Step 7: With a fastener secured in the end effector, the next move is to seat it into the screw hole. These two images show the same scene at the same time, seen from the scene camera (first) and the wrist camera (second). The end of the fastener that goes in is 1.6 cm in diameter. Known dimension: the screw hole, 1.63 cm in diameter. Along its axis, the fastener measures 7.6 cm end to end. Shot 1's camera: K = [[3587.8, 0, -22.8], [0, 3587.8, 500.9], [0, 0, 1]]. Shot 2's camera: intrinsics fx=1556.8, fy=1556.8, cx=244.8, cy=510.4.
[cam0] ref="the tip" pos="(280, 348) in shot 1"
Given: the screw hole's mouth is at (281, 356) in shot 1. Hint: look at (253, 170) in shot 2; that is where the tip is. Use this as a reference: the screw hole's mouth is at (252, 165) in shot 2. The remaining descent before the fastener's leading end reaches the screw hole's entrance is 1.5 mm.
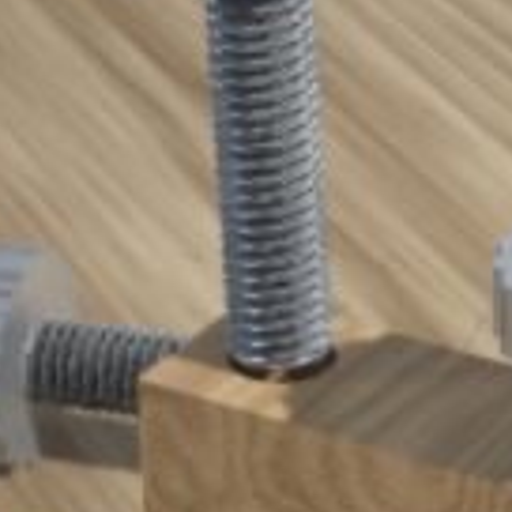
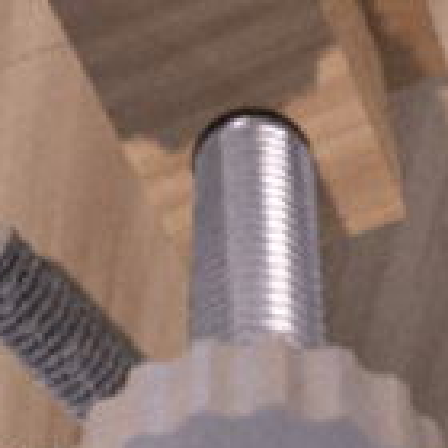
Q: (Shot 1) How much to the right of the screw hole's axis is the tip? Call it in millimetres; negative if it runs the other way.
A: -0.1

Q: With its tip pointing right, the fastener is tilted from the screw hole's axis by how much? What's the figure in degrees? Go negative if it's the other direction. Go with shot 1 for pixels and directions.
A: 1.6

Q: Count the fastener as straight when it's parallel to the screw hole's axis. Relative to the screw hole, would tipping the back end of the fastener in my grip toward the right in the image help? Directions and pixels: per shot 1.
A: Yes

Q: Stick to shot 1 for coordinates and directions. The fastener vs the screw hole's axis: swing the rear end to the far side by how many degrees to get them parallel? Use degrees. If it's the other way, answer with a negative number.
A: -2.3

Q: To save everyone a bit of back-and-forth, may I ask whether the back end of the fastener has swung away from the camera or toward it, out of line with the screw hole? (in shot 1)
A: Away

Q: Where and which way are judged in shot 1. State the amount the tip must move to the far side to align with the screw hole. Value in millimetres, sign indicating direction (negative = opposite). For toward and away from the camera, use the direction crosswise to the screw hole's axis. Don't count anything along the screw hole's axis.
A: 0.1
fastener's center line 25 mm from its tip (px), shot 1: (271, 193)
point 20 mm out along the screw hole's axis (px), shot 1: (278, 236)
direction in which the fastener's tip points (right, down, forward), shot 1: [0.10, 0.88, 0.47]
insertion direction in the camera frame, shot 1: [0.07, 0.86, 0.51]
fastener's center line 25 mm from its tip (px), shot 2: (255, 273)
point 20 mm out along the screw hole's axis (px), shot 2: (253, 237)
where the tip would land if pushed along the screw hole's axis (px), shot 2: (253, 165)
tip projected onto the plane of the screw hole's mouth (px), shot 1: (281, 357)
